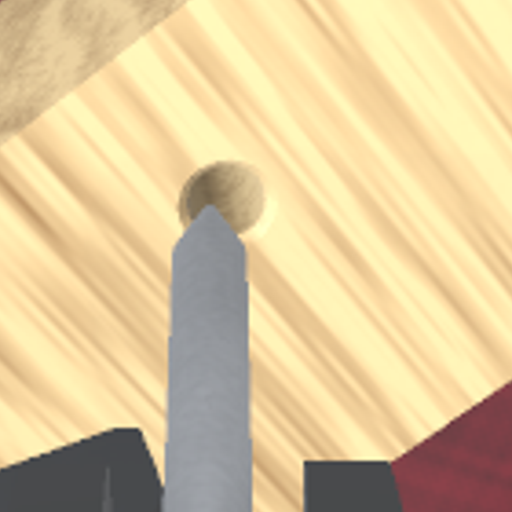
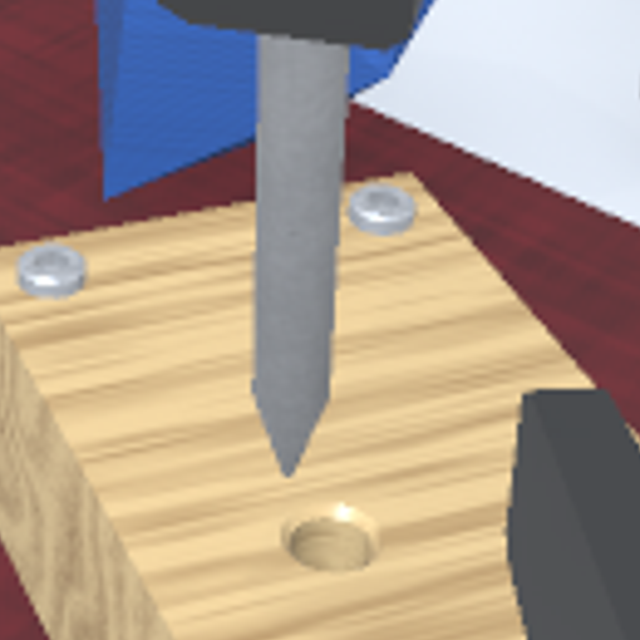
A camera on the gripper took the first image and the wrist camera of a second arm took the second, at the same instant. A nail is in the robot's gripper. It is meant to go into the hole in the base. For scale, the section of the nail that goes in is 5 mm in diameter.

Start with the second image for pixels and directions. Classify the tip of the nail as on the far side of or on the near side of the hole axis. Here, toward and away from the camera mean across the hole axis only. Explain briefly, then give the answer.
The second image: tip at (287, 473), hole at (332, 537)
The first image: tip at (209, 209), hole at (227, 205)
Let g be the gap along the axis, d the offset away from the second image's camera, and s the offset to the right in the second image
s ≈ -3.4 mm
In the second image it looks 3.9 mm out along the axis: 0.75 g + 0.66 d + 0.01 s = 3.9
In the first image it looks -1.2 mm across the axis (right is positive): 1.0 d - 0.07 s = -1.2
Solving: g = 6.5 mm, d = -1.4 mm
So: Near side

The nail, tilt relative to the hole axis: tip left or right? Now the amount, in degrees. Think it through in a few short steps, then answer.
Tip at (287, 473)
30 mm back along its center line: (302, 99)
If it were straight, that would be at (328, 69)
The difference has a component of 22.1 px left
At about 17.77 px/mm, that's 22.1 / 17.77 = 1.2 mm
Its tail end leans asin(1.2 / 30) = 2° that way, so its tip points right
So: 2° right

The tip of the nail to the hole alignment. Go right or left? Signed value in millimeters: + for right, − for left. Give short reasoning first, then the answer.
Tip at (287, 473), hole at (332, 537)
Gap along the axis ≈ 6.5 mm
Pushed straight in, it lands at (280, 546)
Its miss has a component of 50.2 px left
Scale that way ≈ 14.58 px/mm
Offset = 50.2 / 14.58 = 3.4 mm
So: 3.4

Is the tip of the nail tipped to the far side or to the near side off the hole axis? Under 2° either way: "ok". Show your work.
If it were straight, the nail would be seen about 50° from end-on
It's seen about 44° from end-on
Its tail end leans 50 - 44 = 6° to the near side, so its tip points to the far side
So: Far side

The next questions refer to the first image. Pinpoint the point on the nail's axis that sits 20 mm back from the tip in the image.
(209, 352)

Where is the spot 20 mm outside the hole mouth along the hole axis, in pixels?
(264, 347)

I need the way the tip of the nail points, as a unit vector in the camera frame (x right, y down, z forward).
[-0.03, -0.59, 0.81]

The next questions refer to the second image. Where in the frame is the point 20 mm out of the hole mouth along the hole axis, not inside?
(361, 299)

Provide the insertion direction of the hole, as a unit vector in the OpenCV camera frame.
[-0.03, 0.74, 0.67]

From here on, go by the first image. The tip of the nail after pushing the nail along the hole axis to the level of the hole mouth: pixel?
(199, 166)

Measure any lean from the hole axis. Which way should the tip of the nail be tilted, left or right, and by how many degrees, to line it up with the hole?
Left, 6 degrees

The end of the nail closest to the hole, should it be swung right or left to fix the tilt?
It should be swung left.

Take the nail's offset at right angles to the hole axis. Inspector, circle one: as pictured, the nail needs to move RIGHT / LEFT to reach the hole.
Right
